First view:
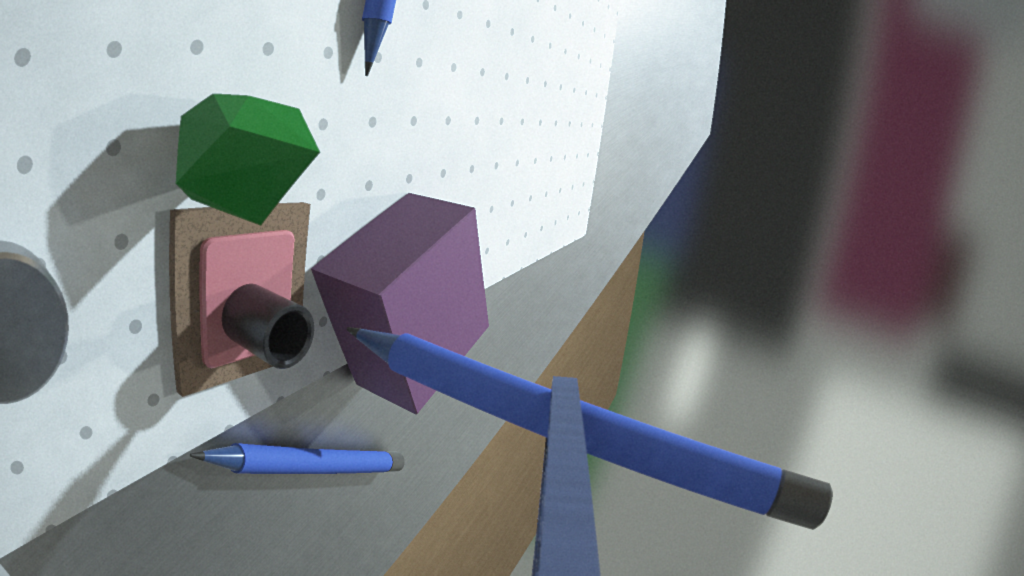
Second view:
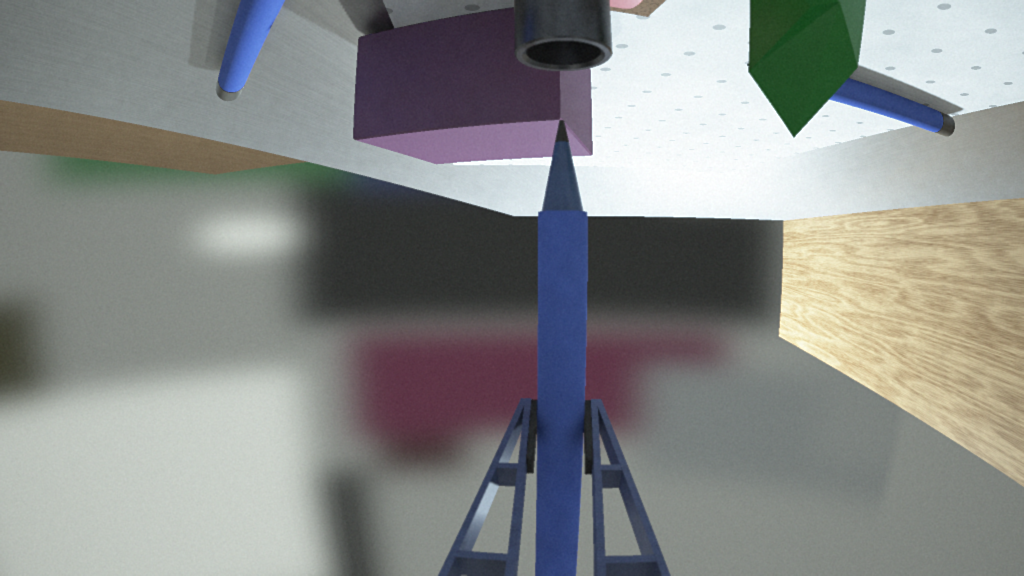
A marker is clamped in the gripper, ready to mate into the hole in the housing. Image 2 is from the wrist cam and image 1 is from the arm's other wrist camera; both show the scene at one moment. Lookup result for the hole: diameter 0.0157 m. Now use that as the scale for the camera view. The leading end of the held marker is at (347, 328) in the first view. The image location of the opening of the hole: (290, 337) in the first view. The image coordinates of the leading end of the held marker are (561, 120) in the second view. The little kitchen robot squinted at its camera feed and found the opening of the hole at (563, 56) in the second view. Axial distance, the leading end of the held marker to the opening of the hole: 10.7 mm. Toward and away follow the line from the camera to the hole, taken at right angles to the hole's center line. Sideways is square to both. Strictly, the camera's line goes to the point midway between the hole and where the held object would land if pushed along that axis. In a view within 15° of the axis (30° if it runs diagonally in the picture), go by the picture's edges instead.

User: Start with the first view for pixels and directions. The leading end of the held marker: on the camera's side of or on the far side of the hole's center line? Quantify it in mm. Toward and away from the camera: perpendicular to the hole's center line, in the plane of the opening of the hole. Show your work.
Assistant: The first view: leading end at (347, 328), hole at (290, 337)
The second view: leading end at (561, 120), hole at (563, 56)
Let g be the gap along the axis, d the offset away from the first view's camera, and s the offset downward in the first view
s ≈ -10.2 mm
In the first view it looks 14.4 mm out along the axis: 0.7 g + 0.71 d + 0.03 s = 14.4
In the second view it looks -0.8 mm across the axis (right is positive): -0.75 d - 0.67 s = -0.8
Solving: g = 10.7 mm, d = 10.2 mm
=> Far side, 10.2 mm
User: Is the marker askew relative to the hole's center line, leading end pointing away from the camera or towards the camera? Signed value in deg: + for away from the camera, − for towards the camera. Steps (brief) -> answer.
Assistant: If it were straight, the marker would be seen about 50° from end-on
It's seen about 50° from end-on
Its rear end leans 50 - 50 = 0°
=> 0
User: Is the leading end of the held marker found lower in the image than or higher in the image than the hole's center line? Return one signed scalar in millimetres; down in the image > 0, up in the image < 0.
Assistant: -10.2
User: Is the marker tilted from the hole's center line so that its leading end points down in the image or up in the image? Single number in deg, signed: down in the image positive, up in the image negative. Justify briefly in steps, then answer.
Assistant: Leading end at (347, 328)
50 mm back along its center line: (488, 389)
If it were straight, that would be at (488, 389)
The difference has a component of 0.0 px down in the image
At about 3.89 px/mm, that's 0.0 / 3.89 = 0.0 mm
Its rear end leans asin(0.0 / 50) = 0° that way
=> 0
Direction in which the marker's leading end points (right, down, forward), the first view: [-0.88, -0.27, 0.39]
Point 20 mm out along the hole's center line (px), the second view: (565, 148)
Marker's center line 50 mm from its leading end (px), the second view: (562, 335)
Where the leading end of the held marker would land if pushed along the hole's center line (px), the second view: (560, 77)
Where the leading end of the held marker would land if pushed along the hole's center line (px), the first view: (324, 317)
